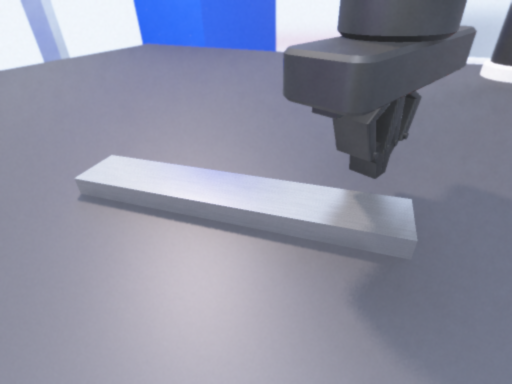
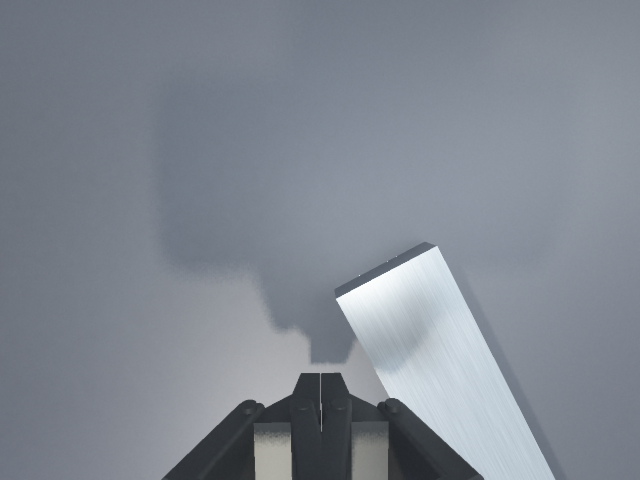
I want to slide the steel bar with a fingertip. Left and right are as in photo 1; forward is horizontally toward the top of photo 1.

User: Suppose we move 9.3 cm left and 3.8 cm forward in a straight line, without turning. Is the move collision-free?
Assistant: Yes
